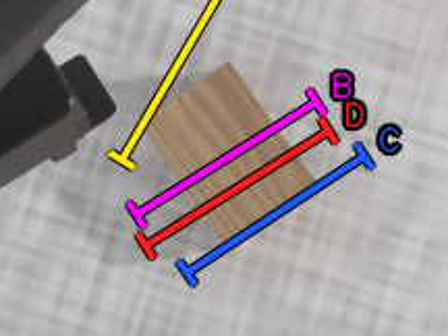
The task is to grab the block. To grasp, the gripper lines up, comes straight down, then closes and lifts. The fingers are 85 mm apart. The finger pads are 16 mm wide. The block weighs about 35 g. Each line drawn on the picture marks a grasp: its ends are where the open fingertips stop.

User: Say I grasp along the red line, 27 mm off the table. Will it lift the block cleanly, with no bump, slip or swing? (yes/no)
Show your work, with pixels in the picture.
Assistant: Open fingertips: (145, 245) and (328, 130)
Way in: clear.
Between the pads: nothing. They close 5 mm short of it.
Answer: no
